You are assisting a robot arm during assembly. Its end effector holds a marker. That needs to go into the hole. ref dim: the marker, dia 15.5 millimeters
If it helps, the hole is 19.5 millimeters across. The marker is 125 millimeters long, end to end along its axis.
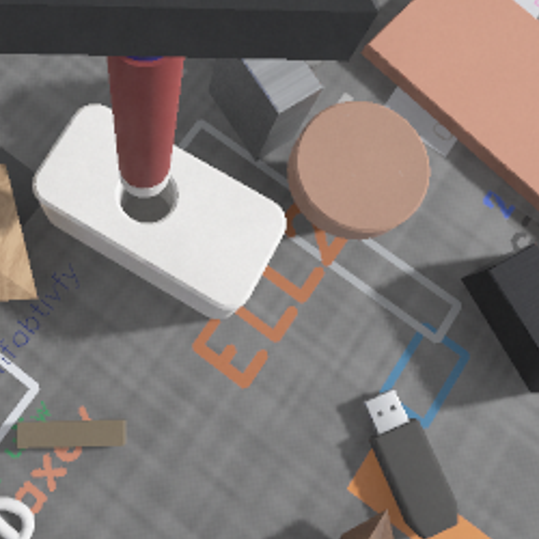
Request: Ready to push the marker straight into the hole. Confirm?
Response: Yes. It's lined up and straight, so guide it straight in.
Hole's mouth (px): x=147, y=194
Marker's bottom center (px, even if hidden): x=144, y=173
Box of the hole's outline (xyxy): [118, 167, 175, 222]
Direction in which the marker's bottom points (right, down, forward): [-0.03, 0.32, 0.95]

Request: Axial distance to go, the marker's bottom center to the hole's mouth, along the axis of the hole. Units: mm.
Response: Hard to tell from nearly end-on: roughly 24 to 53 mm. A side view would settle it.
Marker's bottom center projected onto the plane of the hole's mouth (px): x=144, y=195
